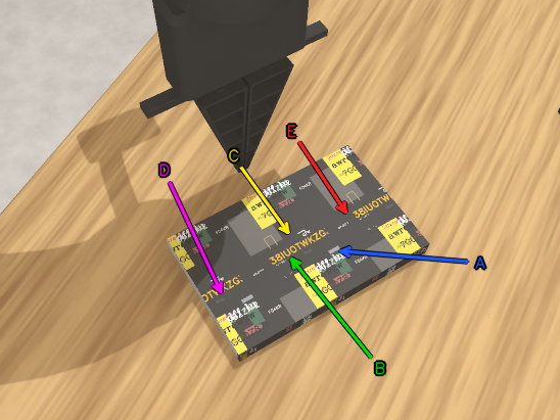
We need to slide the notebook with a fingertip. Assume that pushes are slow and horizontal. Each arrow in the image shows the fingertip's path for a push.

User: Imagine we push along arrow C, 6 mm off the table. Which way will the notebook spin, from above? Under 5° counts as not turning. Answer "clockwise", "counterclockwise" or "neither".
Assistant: neither
